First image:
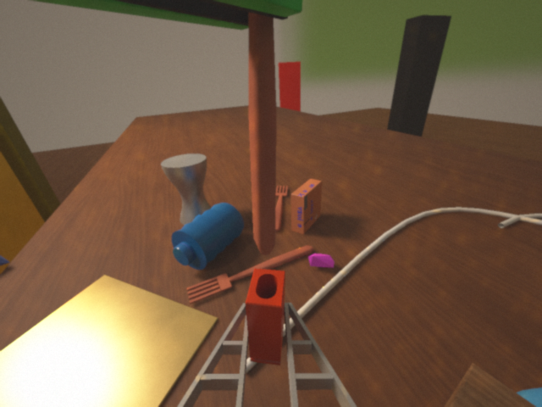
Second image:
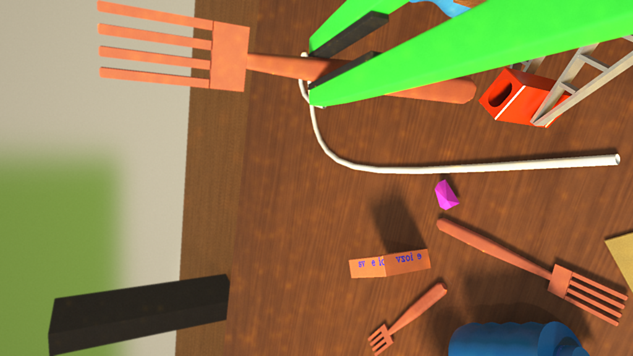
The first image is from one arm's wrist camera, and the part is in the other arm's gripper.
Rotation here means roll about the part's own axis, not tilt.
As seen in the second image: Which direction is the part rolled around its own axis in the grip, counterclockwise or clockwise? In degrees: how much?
21.9° clockwise
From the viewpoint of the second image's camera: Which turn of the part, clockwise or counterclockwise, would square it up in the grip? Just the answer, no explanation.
counterclockwise
